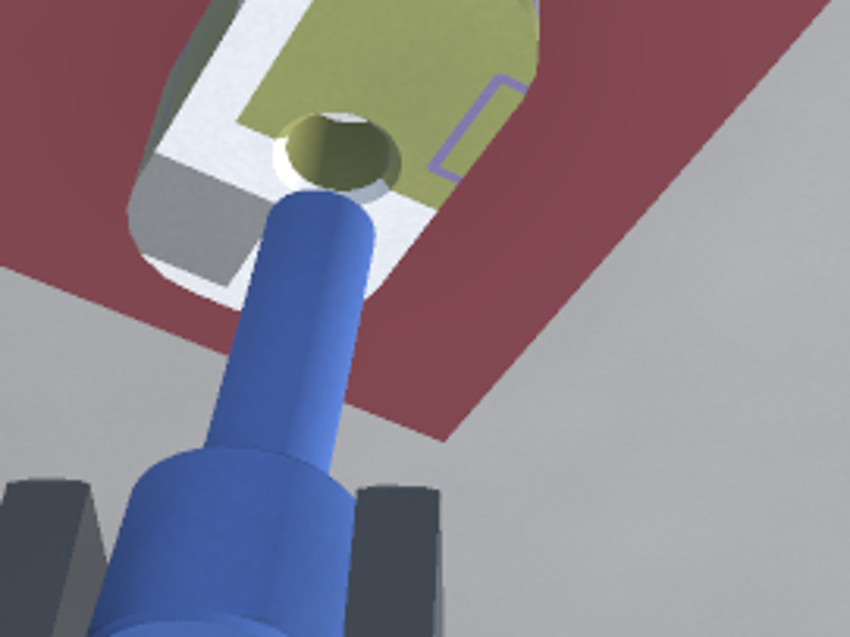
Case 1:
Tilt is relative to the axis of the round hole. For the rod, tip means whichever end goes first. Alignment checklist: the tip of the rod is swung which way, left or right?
right
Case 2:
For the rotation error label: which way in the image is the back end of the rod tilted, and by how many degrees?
Left, 3°
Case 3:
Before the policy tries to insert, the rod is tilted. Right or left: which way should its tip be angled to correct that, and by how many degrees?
Left, 3 degrees
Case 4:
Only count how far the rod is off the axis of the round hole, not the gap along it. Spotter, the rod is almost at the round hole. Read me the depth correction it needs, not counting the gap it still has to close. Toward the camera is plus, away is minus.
-3.0 mm
